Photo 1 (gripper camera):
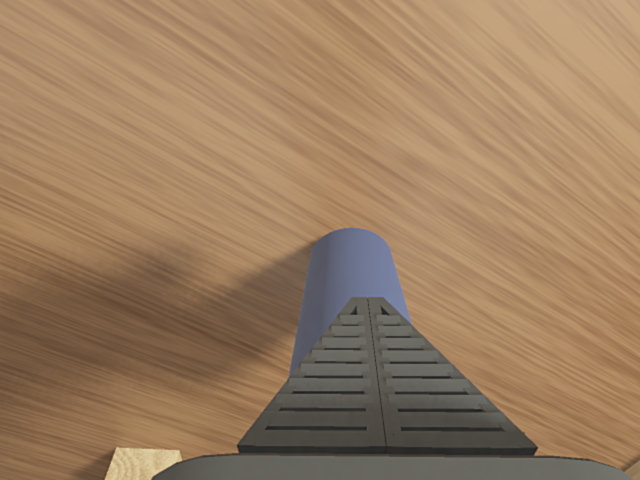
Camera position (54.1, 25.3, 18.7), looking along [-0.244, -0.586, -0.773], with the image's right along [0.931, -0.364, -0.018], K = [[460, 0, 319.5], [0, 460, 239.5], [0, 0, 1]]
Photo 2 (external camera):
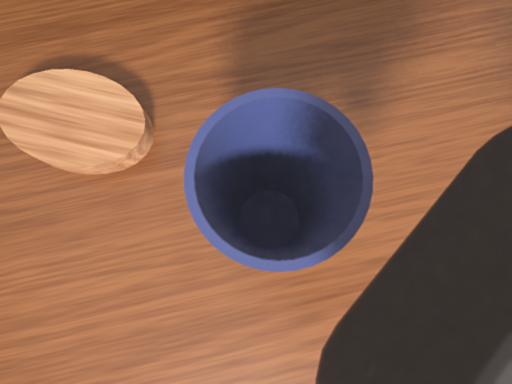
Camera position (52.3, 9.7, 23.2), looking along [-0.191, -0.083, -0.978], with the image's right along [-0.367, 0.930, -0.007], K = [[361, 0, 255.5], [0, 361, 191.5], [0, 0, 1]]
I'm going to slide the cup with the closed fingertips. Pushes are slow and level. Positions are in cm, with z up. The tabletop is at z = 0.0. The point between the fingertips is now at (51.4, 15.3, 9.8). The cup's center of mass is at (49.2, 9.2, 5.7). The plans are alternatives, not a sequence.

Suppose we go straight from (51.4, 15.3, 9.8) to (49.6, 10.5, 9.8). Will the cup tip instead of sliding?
Yes.

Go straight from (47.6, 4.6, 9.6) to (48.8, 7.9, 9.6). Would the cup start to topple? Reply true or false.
true
